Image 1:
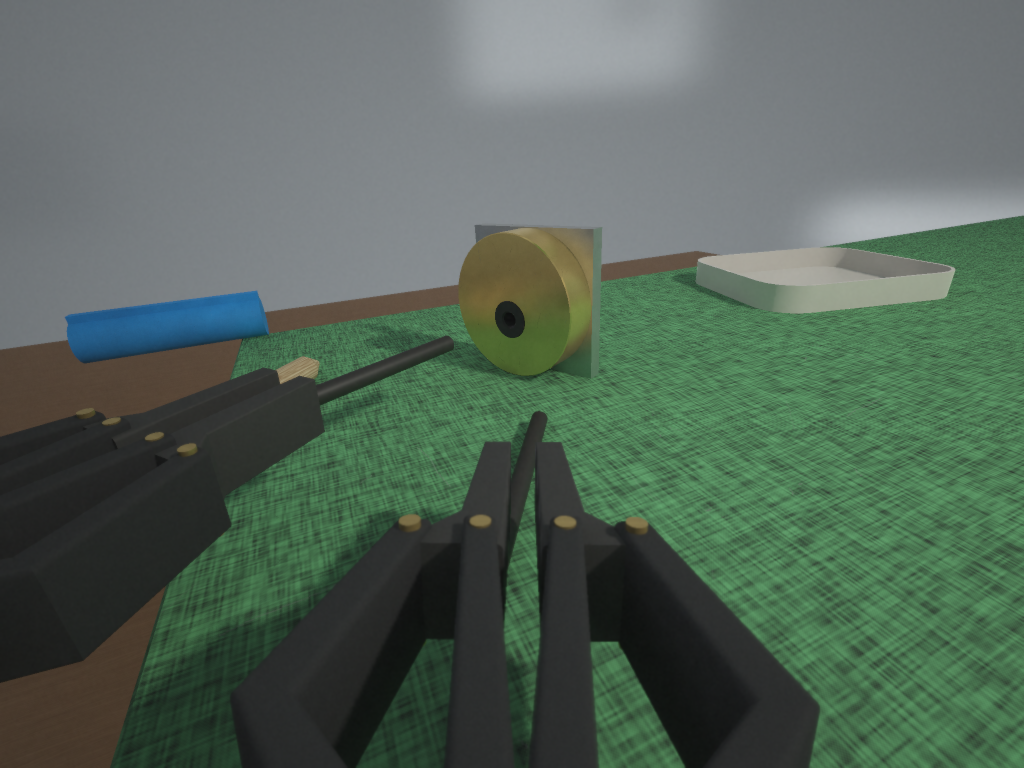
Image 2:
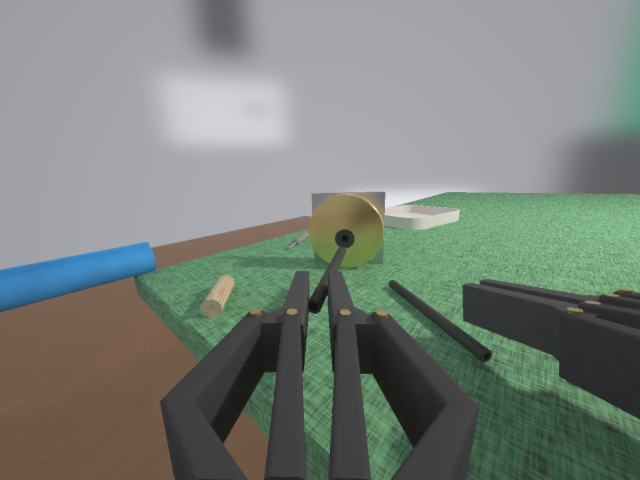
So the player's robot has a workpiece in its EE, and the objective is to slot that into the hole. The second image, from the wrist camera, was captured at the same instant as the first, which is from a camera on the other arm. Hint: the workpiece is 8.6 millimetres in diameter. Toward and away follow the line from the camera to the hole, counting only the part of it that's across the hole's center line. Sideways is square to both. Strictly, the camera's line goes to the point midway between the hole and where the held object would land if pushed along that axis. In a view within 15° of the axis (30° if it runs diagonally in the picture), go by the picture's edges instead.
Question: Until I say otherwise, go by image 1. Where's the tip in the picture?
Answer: [448, 343]
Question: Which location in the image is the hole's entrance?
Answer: [508, 320]
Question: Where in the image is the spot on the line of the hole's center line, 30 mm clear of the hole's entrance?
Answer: [475, 333]
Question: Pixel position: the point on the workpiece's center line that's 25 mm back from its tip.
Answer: [412, 357]
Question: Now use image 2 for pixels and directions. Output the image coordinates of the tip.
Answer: [341, 250]
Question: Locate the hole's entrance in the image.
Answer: [344, 239]
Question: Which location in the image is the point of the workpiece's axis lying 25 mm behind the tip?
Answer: [337, 259]
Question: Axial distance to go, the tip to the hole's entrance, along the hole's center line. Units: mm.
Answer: 56.3 mm
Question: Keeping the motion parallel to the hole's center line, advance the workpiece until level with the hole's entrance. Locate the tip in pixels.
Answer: [348, 236]
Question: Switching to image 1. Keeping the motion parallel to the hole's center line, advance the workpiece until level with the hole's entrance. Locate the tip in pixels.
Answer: [514, 316]
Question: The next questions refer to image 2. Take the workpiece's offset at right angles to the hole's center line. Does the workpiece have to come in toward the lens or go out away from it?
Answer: out
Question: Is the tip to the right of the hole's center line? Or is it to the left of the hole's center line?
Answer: right
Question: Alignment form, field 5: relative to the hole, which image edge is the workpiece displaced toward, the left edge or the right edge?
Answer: Right edge
